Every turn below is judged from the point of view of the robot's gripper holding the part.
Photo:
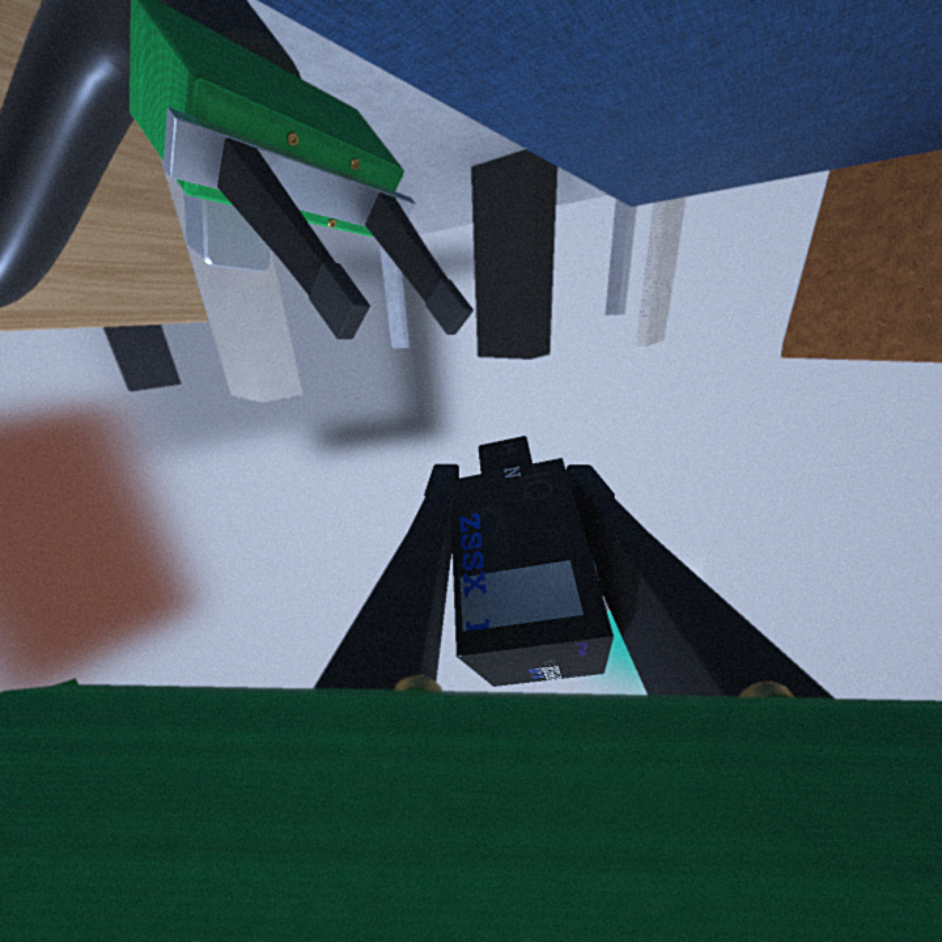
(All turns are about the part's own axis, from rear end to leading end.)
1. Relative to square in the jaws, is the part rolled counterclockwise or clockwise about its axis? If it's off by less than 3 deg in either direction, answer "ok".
Counterclockwise
